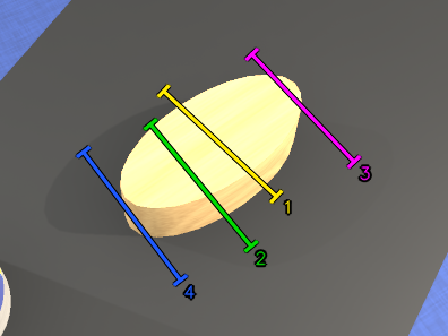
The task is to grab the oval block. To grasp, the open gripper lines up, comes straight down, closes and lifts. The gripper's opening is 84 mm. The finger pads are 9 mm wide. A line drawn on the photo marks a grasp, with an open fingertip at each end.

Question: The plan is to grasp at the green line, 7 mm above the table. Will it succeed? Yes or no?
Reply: Yes
